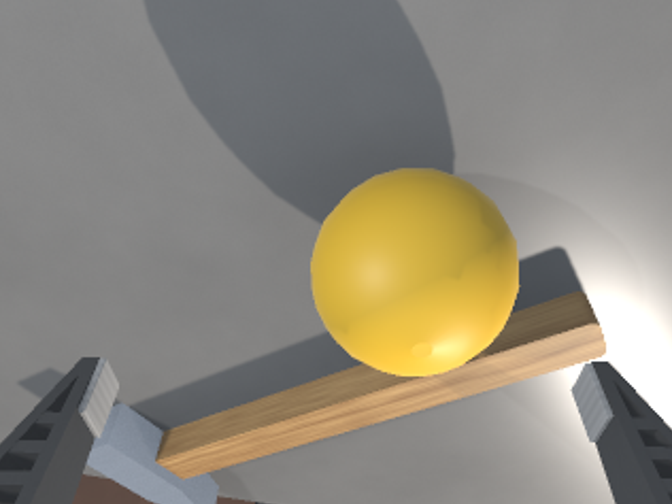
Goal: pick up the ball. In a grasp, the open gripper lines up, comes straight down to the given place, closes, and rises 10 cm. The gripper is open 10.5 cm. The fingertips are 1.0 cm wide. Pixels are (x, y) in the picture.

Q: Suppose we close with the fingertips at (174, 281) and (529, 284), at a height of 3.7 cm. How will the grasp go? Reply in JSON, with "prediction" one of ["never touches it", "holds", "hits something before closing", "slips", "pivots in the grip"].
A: {"prediction": "holds"}
